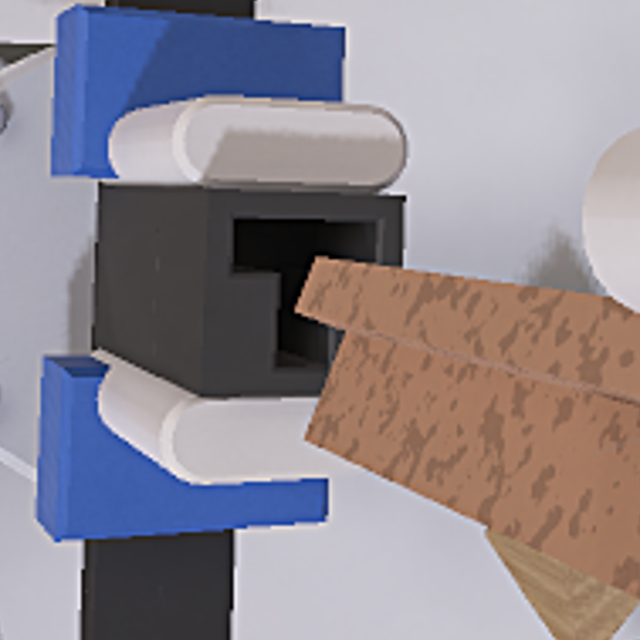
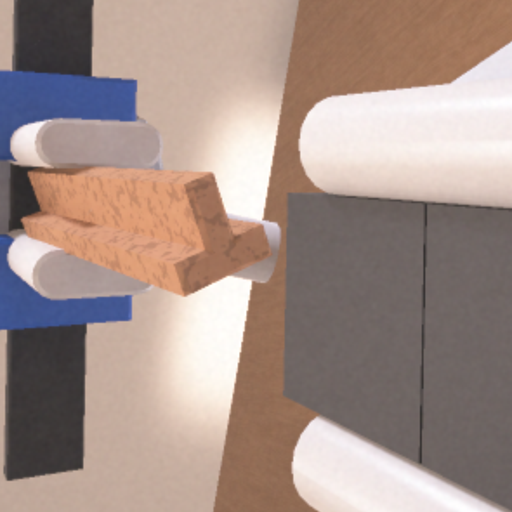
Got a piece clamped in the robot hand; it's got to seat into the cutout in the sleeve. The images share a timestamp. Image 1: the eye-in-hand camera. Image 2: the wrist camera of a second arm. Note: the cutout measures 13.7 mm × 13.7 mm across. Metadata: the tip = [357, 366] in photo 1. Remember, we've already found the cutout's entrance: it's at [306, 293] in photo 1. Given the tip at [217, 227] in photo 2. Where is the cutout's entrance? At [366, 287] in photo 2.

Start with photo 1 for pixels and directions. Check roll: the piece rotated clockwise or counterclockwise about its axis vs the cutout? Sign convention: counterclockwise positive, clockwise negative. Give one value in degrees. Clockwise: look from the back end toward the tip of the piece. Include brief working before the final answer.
Across its tip, its midline runs from [328, 438] to [385, 295]
Matched to the cutout, that would run from [354, 441] to [360, 290]
So it's rolled about 21° clockwise
Answer: -21
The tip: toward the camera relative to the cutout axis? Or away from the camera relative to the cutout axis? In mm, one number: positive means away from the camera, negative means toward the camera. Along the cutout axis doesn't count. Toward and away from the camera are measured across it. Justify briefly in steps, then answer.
Photo 1: tip at [357, 366], cutout at [306, 293]
Photo 2: tip at [217, 227], cutout at [366, 287]
Let g be the gap along the axis, d the offset away from photo 1's camera, and s the offset downward in photo 1
s ≈ 4.9 mm
In photo 1 it looks 5.0 mm out along the axis: 0.31 g + 0.95 d - 0.05 s = 5.0
In photo 2 it looks 19.5 mm out along the axis: 0.61 g - 0.69 d + 0.38 s = 19.5
Solving: g = 25.7 mm, d = -2.9 mm
Answer: -2.9
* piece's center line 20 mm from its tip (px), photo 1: [460, 398]
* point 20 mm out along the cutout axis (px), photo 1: [382, 308]
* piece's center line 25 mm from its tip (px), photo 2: [143, 214]
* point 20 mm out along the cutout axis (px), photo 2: [266, 264]
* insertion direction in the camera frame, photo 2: [0.53, 0.01, -0.85]
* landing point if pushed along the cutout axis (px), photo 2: [334, 248]
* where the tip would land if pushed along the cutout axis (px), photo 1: [262, 336]
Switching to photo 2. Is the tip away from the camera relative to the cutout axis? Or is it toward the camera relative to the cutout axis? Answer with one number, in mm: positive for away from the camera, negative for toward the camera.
-4.8
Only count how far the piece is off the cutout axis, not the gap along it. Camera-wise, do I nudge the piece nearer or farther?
farther
